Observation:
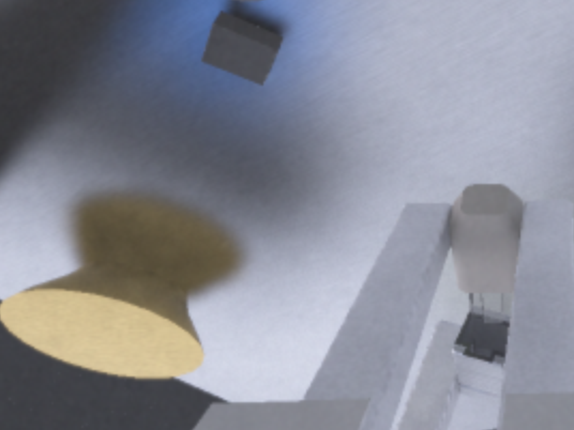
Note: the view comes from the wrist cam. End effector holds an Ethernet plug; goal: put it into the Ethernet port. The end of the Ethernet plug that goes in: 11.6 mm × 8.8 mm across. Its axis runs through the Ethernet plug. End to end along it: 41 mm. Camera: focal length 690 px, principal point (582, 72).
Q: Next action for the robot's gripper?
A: Twist the Ethernet plug 18° clockwise, as seen from its rear end. Shift the Ethernet plug 2.8 mm to the left and 3.6 mm toward the viewer. Then push it straight in.
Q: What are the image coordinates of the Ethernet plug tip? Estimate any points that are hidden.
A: (495, 303)
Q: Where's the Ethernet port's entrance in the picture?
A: (487, 334)
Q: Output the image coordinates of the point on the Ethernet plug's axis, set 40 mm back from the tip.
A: (485, 202)
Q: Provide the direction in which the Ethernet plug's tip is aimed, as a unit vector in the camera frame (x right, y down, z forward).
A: [-0.03, 0.78, 0.63]
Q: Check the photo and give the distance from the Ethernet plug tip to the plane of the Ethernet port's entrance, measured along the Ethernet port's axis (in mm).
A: 7.7 mm
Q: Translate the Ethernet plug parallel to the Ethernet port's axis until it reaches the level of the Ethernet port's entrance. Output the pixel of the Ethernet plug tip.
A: (497, 320)
